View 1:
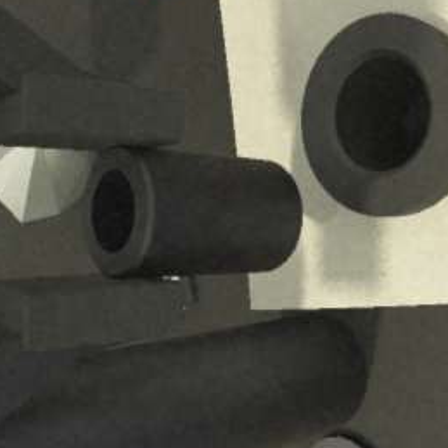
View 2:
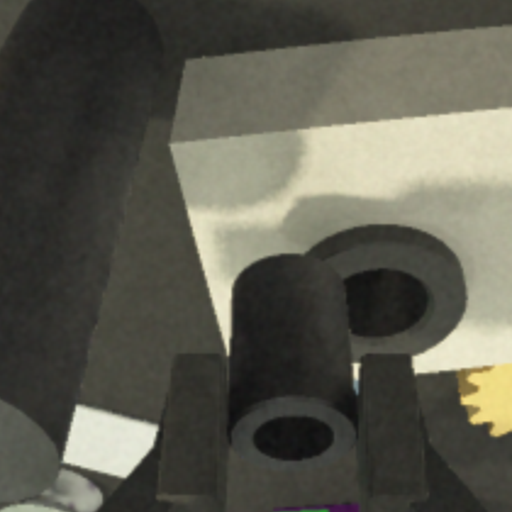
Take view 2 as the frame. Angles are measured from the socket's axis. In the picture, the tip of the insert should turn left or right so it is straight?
right

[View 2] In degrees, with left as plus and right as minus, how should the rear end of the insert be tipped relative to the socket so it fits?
+2°

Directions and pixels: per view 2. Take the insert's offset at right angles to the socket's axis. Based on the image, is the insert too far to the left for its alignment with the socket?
Yes

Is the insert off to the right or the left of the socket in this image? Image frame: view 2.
The left

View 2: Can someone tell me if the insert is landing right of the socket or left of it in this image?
It's landing left of it.

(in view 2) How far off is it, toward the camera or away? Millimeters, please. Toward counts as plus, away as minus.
+17.5 mm

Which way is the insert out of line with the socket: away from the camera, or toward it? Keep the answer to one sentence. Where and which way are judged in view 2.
It is out of line toward the camera.

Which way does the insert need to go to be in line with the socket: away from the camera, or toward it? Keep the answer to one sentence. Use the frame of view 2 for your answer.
It needs to go away from the camera.
